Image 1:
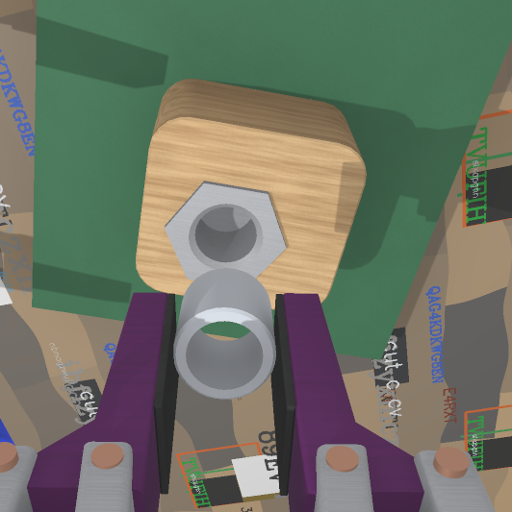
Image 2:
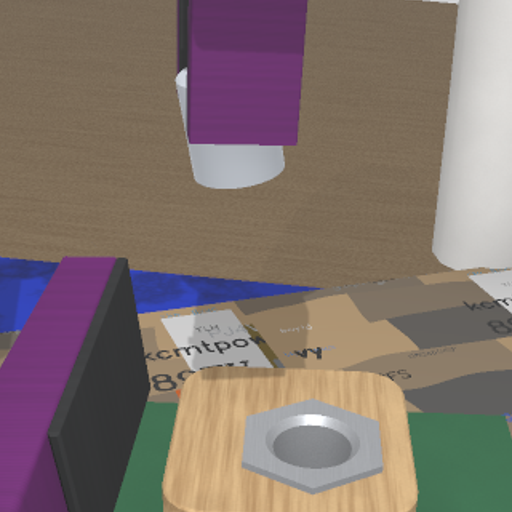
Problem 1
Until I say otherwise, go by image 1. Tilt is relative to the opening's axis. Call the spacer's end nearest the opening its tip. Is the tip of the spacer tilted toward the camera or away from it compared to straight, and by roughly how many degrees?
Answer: Away from the camera, 10°
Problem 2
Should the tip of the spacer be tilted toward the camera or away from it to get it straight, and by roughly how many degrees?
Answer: Toward the camera, 10°
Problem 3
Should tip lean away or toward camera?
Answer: toward
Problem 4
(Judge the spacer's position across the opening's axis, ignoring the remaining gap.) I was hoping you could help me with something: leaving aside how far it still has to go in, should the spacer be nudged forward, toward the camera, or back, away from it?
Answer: back
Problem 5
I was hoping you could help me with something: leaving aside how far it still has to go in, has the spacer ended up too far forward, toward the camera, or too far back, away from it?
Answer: forward
